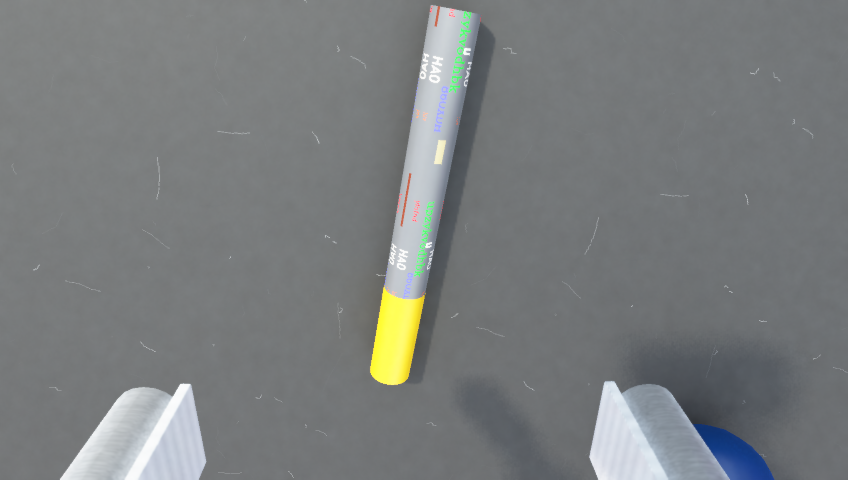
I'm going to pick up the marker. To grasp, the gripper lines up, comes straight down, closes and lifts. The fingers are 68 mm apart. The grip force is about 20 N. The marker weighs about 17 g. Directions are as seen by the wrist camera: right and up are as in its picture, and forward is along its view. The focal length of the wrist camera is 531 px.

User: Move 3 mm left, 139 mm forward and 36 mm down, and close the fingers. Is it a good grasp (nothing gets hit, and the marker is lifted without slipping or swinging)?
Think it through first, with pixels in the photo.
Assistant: Open fingertips: (328, 394) and (484, 393)
Their height above the table: 4 mm
Way in: clear.
Between the pads: nothing. They close 5 mm to the side of it.
Answer: No.

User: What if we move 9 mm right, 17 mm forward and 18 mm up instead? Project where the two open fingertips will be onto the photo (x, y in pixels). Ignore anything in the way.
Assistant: (279, 303) and (613, 303)

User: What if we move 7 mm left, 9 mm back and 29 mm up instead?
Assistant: (127, 255) and (568, 256)

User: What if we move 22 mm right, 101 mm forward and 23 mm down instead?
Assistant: (378, 391) and (565, 390)

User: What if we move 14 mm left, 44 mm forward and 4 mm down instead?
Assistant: (217, 377) and (485, 376)

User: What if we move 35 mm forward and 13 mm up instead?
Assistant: (262, 315) and (548, 315)

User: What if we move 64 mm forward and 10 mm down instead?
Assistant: (292, 381) and (525, 379)
